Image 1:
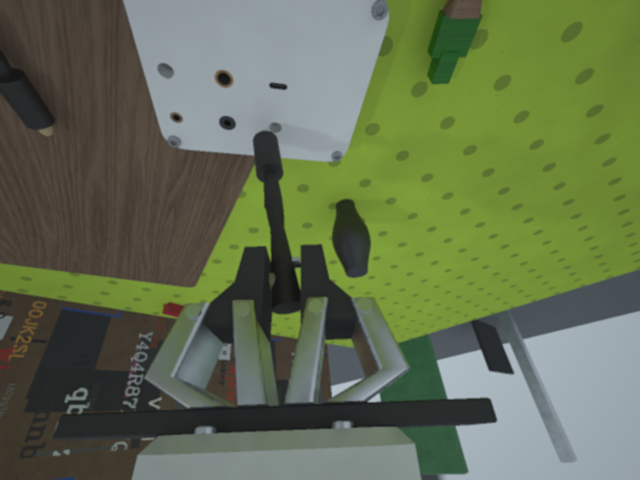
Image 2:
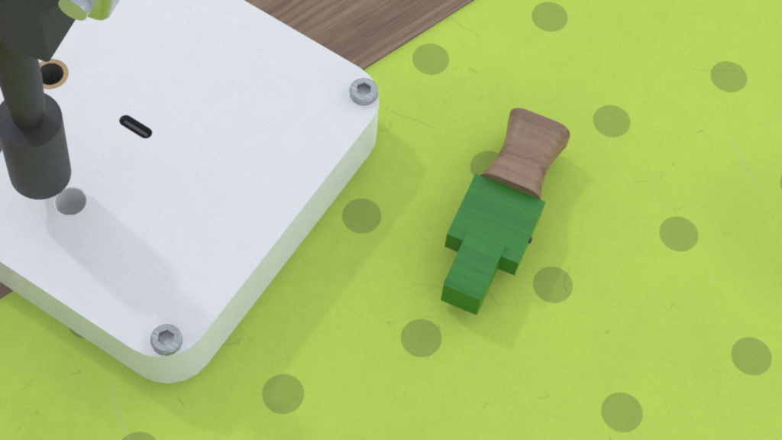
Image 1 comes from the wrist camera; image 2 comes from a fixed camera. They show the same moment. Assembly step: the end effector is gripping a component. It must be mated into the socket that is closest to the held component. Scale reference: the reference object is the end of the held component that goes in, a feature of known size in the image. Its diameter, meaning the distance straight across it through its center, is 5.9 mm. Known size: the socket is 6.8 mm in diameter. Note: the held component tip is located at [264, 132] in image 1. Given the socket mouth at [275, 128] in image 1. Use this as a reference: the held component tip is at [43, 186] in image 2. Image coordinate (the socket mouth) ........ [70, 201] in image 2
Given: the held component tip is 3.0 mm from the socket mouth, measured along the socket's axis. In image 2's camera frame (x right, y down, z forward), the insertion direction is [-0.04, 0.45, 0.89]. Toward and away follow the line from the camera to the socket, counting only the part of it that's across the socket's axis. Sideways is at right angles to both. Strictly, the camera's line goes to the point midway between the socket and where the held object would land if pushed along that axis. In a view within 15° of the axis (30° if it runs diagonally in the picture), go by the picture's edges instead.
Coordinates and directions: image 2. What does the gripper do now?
Swing the component's back end 4 degrees left and 4 degrees farther from the camera, pivoting on its leading end. Move the component 4.4 mm right and 4.1 mm closer to the camera. Then push it straight in.
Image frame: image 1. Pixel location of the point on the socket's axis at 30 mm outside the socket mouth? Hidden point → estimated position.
[275, 166]
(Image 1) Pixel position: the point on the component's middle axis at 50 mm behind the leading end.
[273, 202]
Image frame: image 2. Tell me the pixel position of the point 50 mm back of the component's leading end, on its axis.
[19, 72]
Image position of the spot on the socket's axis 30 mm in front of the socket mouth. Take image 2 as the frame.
[46, 133]
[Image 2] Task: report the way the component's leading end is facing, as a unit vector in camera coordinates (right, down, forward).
[-0.13, 0.41, 0.90]
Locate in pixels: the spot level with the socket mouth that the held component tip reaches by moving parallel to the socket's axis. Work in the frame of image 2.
[45, 192]
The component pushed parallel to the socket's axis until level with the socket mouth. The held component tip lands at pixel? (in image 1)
[264, 129]
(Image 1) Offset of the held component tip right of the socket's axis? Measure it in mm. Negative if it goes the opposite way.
-5.8
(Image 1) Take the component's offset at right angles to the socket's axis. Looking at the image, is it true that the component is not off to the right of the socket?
Yes
